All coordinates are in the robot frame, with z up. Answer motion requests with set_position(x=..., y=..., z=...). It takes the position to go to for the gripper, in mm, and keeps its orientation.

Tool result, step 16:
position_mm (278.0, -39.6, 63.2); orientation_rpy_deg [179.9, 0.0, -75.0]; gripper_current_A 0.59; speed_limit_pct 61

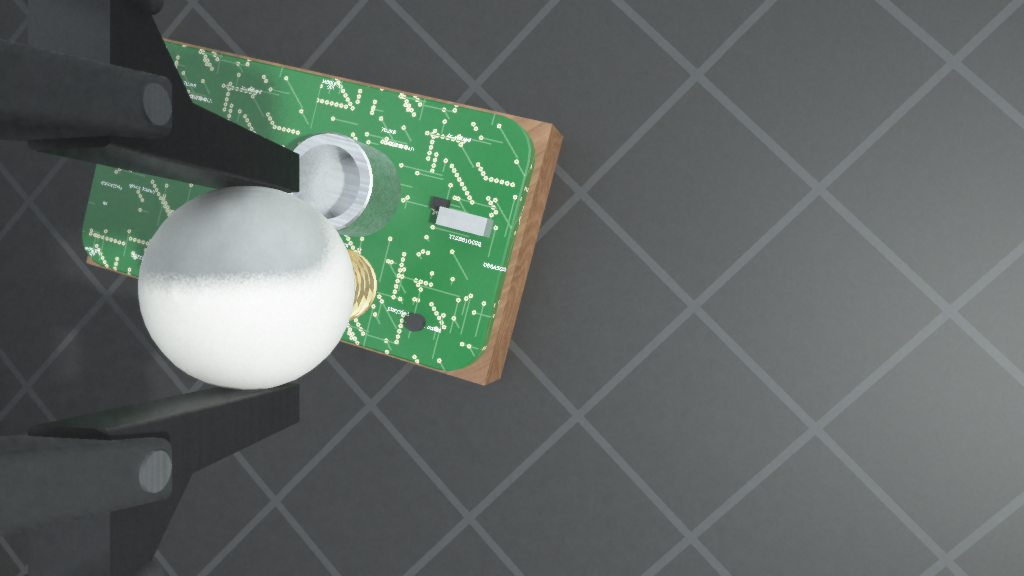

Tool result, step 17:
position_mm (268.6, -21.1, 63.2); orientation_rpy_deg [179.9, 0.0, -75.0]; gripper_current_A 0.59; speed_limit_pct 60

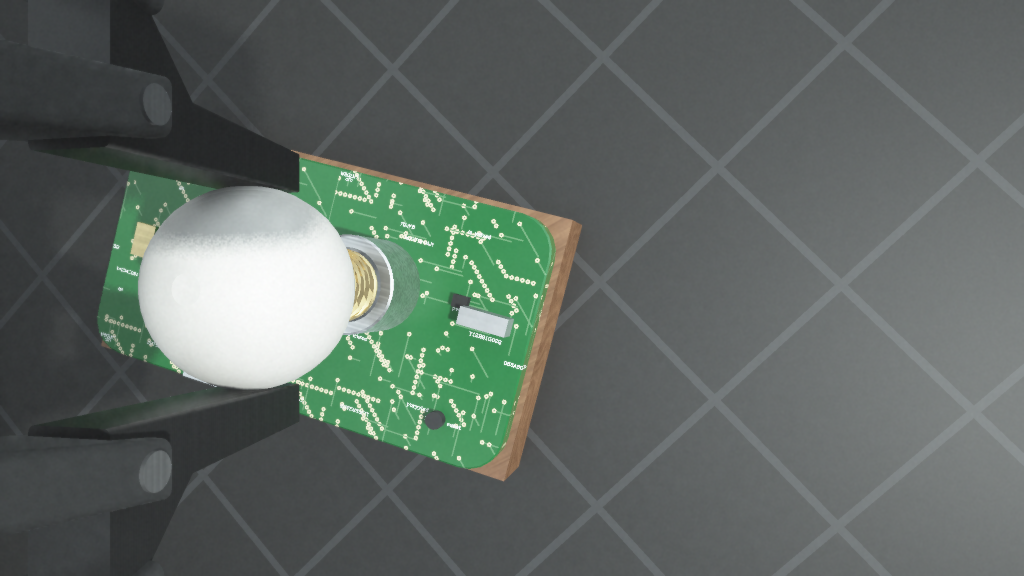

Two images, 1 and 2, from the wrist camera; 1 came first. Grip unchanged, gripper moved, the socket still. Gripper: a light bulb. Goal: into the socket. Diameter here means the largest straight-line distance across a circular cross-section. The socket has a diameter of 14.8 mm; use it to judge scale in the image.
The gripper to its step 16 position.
set_position(x=278.0, y=-39.6, z=63.2)

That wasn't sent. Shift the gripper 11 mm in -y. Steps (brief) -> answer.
Now at (268.6, -21.1, 63.2)
Move by (0.0, -11.0, 0.0)
x: 268.6 + 0.0 = 268.6
y: -21.1 - 11.0 = -32.1
z: 63.2 + 0.0 = 63.2
So: set_position(x=268.6, y=-32.1, z=63.2)
